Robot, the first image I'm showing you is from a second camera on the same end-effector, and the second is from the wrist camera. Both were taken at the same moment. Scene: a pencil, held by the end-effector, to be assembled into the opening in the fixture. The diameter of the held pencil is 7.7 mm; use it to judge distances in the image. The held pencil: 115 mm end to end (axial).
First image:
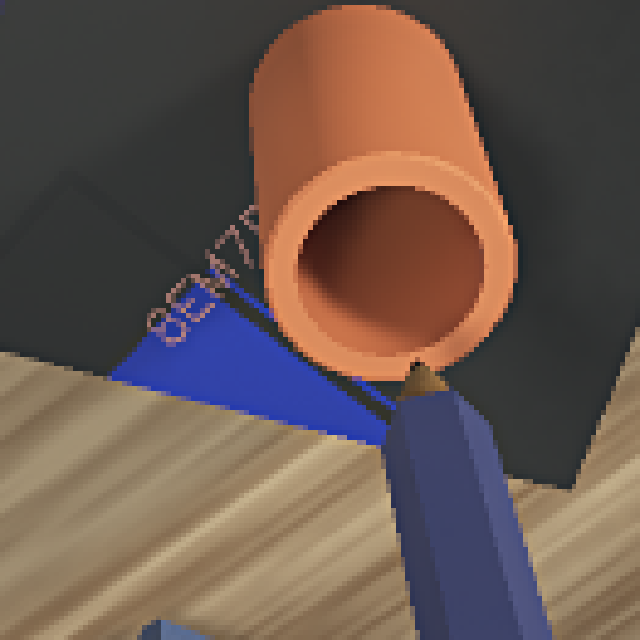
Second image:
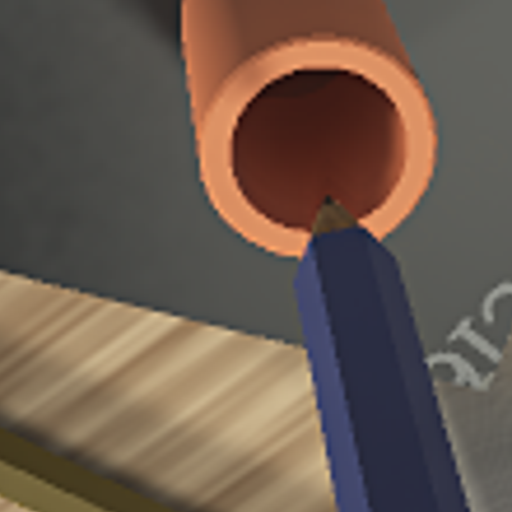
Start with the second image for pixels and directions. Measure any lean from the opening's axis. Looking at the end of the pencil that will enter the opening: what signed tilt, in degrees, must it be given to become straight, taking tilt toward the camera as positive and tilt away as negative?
-3°

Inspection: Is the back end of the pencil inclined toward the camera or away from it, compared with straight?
The back end is inclined 3° away from the camera.

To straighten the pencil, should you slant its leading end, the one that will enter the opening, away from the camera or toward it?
away

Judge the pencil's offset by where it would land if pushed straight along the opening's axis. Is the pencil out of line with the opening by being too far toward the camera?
Yes
